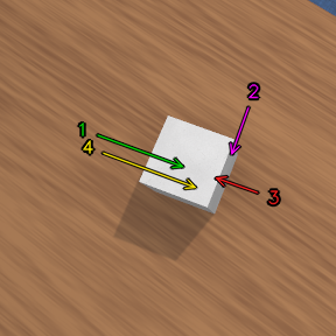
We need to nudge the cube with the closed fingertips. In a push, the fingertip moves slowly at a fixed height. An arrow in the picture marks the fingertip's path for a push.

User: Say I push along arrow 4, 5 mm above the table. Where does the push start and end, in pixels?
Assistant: From [103, 153] to [195, 187]

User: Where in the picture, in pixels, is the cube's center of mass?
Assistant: [192, 167]

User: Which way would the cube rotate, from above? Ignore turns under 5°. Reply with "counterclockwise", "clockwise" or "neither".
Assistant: counterclockwise
